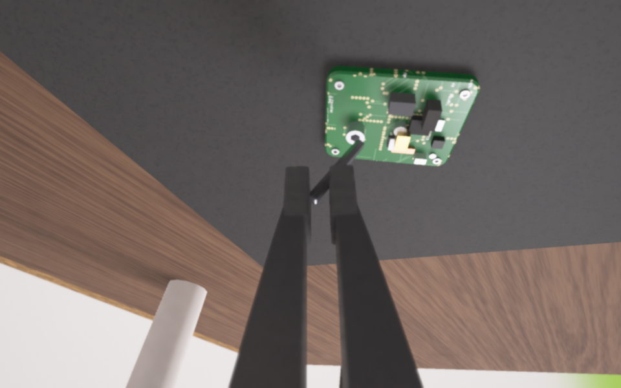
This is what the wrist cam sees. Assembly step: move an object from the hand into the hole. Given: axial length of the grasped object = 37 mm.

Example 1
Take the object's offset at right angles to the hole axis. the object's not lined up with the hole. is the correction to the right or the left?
to the left
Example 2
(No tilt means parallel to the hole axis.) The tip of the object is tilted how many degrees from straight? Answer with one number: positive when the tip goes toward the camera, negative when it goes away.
-2.8°
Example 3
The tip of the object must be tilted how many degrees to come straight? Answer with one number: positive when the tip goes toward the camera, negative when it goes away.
+2.8°
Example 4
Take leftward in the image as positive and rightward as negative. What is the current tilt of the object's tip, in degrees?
-26.1°
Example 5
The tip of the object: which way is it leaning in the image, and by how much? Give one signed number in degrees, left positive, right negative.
-26.1°
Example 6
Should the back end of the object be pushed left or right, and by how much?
Right, 26.1°
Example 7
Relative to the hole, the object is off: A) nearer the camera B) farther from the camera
A
